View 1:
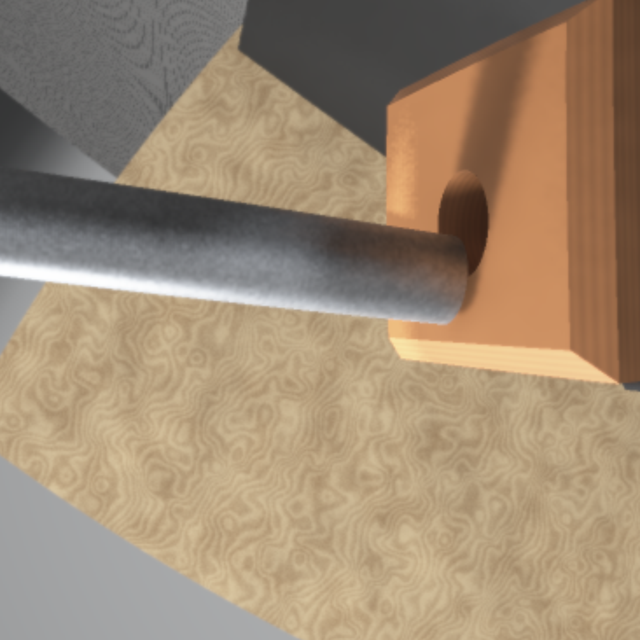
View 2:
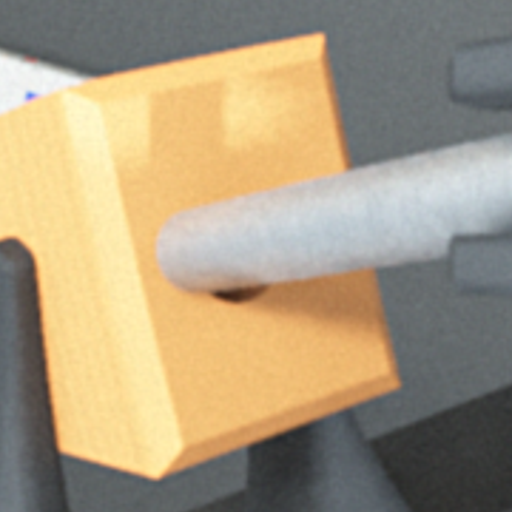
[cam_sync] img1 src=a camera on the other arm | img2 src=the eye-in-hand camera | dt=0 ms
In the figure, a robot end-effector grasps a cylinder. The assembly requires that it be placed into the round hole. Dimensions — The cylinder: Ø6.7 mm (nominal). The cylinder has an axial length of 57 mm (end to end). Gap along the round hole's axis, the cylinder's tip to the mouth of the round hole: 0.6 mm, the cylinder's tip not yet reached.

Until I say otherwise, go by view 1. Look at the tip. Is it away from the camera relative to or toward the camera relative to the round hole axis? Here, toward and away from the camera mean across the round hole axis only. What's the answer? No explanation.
away
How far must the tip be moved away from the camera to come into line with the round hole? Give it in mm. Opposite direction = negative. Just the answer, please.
-1
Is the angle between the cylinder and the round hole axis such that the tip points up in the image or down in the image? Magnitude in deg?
down, 7°
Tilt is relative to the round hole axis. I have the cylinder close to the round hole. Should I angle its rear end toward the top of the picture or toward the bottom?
Bottom
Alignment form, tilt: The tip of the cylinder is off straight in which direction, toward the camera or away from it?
The tip is off straight by 3° toward the camera.
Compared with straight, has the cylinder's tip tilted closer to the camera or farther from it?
Closer to the camera.
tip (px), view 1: (447, 280)
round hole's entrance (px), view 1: (461, 224)
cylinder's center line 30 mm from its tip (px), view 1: (44, 226)
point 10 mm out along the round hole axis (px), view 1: (337, 221)
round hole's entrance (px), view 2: (236, 254)
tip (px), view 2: (192, 252)
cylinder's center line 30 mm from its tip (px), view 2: (440, 204)
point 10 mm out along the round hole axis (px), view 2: (295, 250)
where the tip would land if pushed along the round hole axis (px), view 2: (189, 252)
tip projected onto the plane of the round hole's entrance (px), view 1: (454, 279)
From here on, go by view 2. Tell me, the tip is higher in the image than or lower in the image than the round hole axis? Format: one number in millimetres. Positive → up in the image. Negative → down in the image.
0
